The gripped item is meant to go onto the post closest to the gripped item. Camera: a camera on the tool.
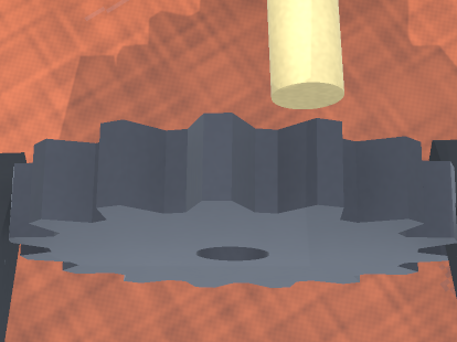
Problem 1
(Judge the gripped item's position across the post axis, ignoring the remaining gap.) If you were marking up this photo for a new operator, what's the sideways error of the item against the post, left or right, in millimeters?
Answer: Left, 9 mm
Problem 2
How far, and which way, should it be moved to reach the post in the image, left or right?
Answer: 9 mm right
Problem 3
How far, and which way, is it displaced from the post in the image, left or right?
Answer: 9 mm left
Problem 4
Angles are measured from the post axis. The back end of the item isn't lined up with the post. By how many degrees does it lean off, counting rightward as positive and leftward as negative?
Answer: -2.4°
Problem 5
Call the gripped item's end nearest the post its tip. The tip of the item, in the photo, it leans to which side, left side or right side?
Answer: right
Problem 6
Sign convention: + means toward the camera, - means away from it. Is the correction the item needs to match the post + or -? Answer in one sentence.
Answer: The correction is +.
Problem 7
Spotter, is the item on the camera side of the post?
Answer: No
